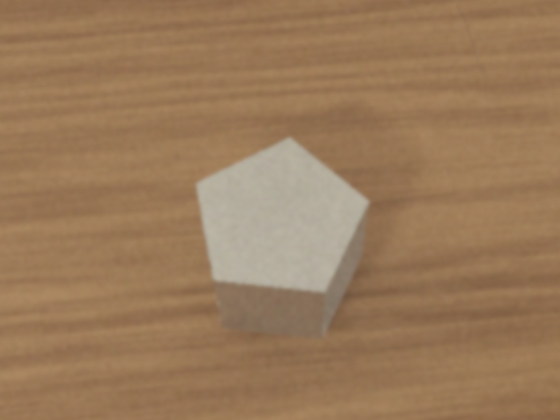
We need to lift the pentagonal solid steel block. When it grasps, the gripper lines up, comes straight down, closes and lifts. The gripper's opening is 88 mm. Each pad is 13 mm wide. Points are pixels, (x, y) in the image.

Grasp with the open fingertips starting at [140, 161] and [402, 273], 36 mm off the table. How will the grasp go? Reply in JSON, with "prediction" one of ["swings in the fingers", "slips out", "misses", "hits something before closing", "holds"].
{"prediction": "holds"}
